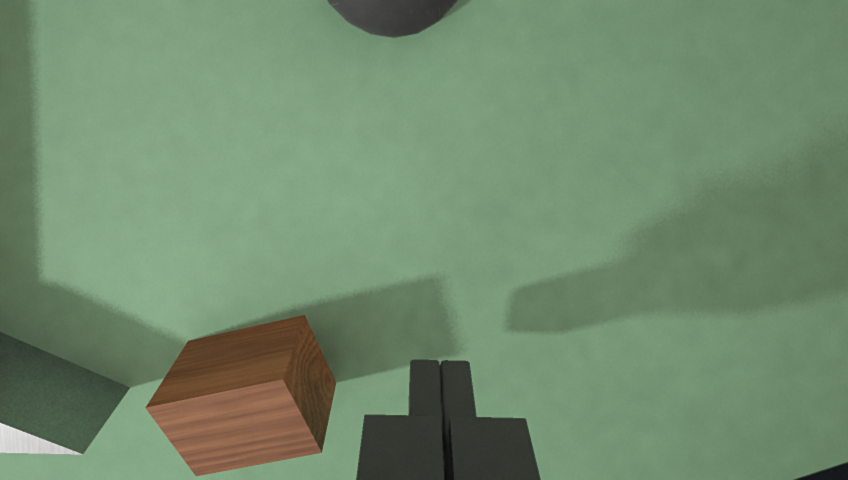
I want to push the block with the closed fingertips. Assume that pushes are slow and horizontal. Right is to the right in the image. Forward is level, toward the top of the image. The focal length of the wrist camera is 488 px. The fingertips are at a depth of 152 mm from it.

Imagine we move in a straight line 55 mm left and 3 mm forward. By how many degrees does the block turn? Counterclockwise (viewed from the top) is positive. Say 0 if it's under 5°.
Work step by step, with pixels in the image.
The push goes from [438, 377] to [259, 370].
In the image, it goes mostly left.
The center of mass is at [251, 393]. Projected to the push's height, it's at [246, 405].
The push's line passes above the center of mass.
Pushing left, above the center of mass, turns it counterclockwise.
Answer: 21

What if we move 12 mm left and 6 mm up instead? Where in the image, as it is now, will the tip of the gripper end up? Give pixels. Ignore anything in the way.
[398, 392]

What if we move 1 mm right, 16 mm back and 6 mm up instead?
[440, 429]
